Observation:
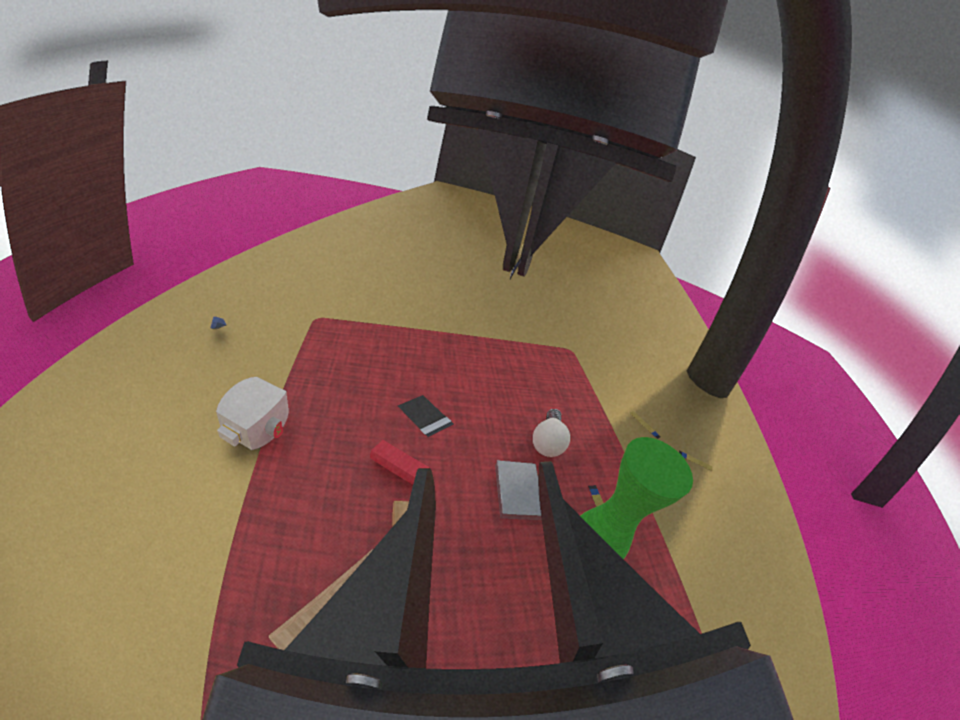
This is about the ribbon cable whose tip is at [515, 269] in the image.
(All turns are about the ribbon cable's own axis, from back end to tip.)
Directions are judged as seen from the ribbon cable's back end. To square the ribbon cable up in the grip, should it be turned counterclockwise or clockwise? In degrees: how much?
clockwise, 15°
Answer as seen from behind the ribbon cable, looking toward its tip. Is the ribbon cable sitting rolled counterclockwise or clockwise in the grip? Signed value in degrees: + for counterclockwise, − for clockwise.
15
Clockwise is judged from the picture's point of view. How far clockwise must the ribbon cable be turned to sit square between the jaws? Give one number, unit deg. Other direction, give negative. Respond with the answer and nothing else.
-15
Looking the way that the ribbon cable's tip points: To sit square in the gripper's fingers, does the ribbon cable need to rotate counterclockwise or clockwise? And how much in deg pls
clockwise, 15°
